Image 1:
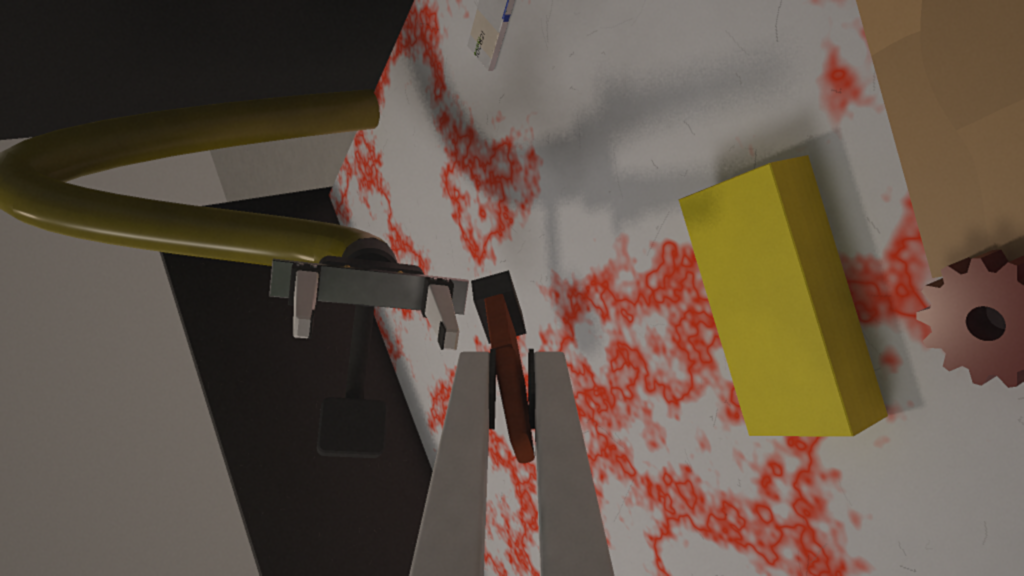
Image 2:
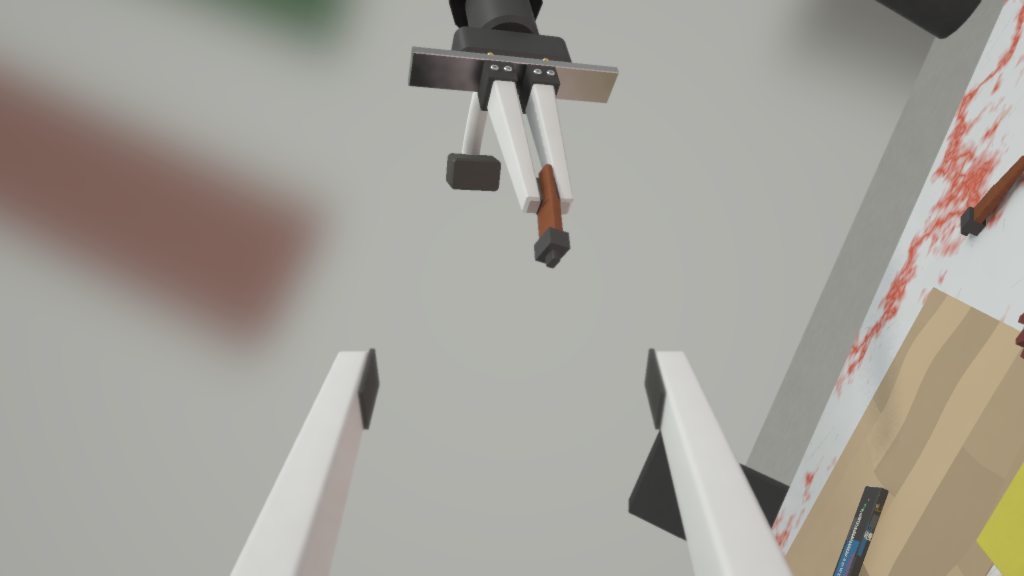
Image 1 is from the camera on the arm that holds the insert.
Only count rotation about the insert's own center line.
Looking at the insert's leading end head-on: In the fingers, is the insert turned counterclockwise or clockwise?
Clockwise
